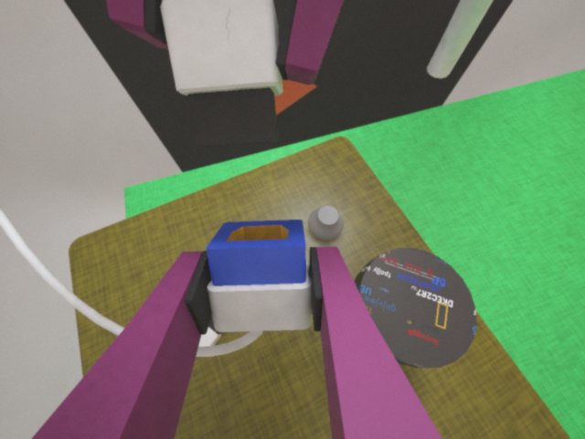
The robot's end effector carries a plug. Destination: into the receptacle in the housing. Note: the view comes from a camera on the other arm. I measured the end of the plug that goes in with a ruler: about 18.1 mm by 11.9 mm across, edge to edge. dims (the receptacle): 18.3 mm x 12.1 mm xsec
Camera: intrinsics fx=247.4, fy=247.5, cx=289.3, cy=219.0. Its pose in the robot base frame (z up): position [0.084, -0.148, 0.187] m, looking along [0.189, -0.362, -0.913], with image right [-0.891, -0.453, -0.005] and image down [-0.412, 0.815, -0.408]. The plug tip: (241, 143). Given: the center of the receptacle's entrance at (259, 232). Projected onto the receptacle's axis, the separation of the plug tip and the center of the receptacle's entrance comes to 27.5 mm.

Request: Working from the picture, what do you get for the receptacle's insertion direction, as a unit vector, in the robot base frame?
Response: [-0.36, 0.63, -0.69]
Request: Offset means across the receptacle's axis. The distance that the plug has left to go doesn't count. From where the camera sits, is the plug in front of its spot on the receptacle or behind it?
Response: in front
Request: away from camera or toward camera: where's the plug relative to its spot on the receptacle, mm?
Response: toward camera, 7.9 mm
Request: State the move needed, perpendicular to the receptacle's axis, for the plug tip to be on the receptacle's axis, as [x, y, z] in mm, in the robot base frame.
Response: [1.4, -5.7, -5.9]
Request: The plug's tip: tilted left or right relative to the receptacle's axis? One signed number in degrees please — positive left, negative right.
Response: -1
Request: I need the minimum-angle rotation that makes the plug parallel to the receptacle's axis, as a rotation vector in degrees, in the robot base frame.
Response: [1, -1, -1]
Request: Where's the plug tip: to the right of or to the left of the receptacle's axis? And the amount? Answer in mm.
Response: 2.7 mm left
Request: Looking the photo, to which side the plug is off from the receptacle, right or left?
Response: Left
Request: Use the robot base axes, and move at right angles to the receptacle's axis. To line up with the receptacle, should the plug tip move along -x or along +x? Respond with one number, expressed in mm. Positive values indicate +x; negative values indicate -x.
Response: 1.4
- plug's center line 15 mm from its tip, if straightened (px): (234, 75)
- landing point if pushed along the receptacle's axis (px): (251, 243)
